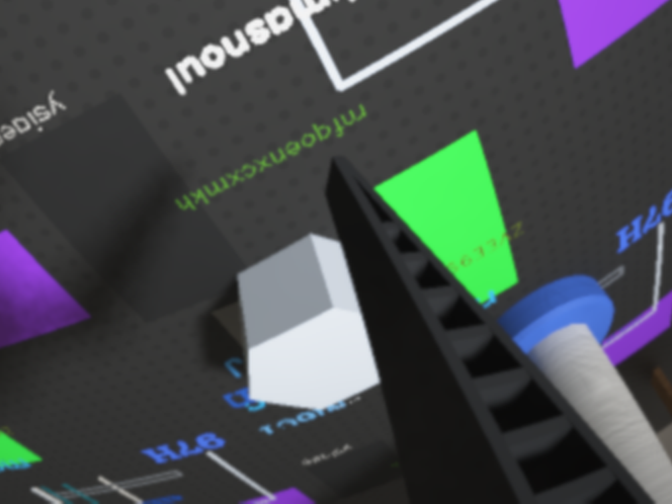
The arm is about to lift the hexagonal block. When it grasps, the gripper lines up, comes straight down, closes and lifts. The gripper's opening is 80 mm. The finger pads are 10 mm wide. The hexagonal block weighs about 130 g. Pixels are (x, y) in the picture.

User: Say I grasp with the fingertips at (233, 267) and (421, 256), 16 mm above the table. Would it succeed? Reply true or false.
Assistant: false
